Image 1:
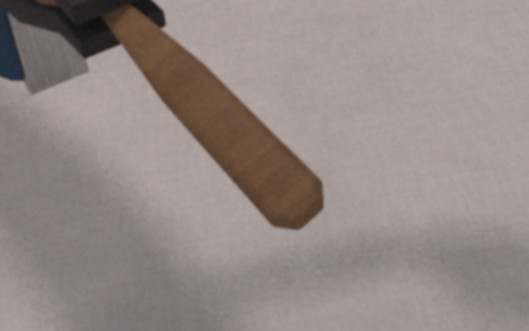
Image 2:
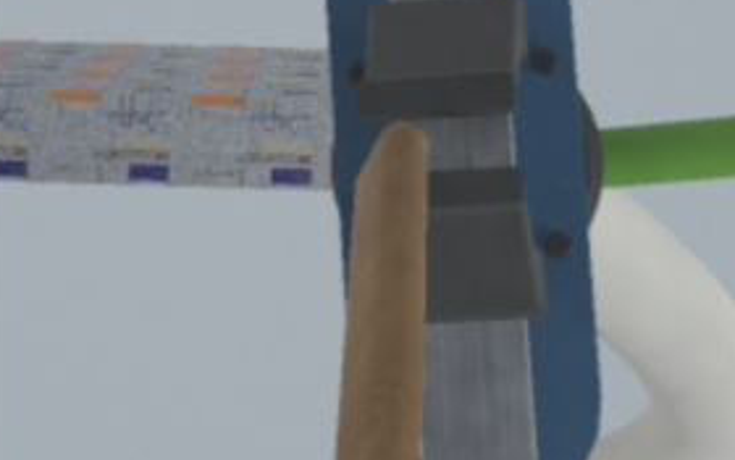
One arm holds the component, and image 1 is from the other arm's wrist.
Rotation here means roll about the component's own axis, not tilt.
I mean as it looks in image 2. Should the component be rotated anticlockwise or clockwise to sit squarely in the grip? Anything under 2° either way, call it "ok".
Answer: Anticlockwise

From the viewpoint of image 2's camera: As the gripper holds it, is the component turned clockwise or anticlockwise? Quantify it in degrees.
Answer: 22° clockwise

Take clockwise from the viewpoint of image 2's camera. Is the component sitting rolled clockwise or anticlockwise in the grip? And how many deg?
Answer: 22° clockwise

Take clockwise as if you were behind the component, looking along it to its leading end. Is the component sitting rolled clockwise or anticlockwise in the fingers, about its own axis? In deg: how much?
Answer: 22° clockwise
